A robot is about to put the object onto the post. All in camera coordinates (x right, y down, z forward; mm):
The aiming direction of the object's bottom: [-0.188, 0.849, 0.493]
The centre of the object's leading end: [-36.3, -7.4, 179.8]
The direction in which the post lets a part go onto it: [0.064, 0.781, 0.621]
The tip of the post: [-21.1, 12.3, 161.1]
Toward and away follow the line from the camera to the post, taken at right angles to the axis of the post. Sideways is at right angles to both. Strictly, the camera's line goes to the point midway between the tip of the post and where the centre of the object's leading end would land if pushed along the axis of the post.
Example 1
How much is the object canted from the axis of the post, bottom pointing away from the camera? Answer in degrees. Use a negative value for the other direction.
-4

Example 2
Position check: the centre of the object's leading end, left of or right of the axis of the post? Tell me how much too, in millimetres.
Left, 7.4 mm

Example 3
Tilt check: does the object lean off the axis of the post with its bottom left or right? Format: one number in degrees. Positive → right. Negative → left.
-16

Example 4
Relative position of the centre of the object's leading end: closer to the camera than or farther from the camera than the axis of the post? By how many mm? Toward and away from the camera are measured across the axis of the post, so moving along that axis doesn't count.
Farther, 29.9 mm
